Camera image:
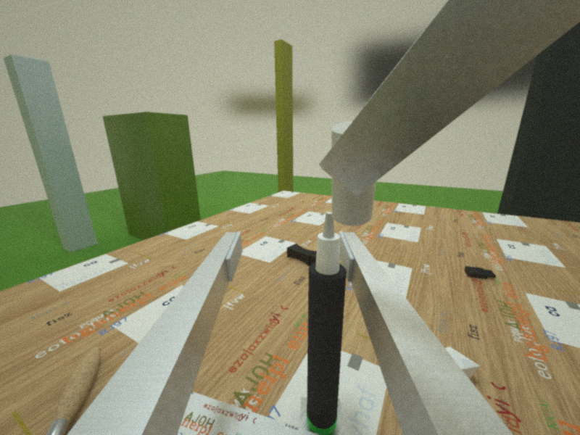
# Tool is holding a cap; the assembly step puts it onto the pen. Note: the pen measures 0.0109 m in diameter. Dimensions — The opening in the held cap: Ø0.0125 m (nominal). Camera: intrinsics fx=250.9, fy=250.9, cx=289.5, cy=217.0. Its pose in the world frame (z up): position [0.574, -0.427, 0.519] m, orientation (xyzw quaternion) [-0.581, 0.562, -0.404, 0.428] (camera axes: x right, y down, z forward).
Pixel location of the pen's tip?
(329, 212)

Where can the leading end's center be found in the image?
(351, 214)

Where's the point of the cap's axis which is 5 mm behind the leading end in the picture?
(352, 203)

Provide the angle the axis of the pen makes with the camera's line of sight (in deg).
73.3 degrees

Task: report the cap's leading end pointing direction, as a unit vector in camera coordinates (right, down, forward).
[0.10, 0.82, 0.56]

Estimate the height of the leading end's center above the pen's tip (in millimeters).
3 mm

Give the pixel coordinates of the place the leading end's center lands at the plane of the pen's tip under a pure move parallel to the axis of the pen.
(351, 221)

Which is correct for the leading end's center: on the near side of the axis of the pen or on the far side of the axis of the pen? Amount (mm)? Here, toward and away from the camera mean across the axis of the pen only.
near side, 11 mm

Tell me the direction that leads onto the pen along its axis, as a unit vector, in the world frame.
[0.00, 0.00, -1.00]

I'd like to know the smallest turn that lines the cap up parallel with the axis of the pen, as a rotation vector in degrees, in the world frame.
[4, 17, 0]

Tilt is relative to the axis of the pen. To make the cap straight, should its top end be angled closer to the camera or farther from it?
It should be angled farther from the camera.

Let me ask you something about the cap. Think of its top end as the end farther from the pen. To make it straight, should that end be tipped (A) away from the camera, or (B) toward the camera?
A

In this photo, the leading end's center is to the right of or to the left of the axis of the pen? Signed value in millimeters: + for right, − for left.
9

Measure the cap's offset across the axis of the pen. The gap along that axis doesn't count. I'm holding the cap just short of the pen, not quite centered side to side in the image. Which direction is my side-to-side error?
Rightward.

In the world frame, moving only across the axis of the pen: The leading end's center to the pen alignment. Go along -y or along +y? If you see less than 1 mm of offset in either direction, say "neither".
+y
